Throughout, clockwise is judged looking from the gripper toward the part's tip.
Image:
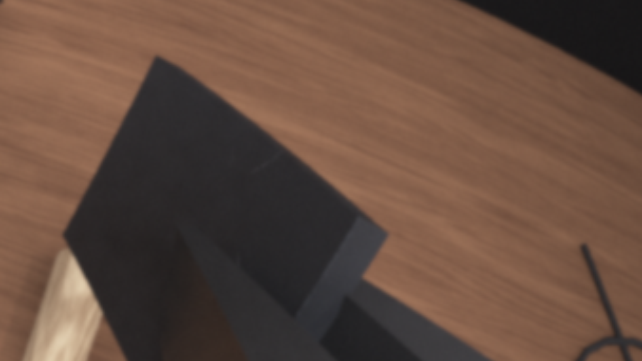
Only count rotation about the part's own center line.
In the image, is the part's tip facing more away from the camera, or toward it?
Away

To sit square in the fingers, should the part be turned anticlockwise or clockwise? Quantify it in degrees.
Anticlockwise, 21°
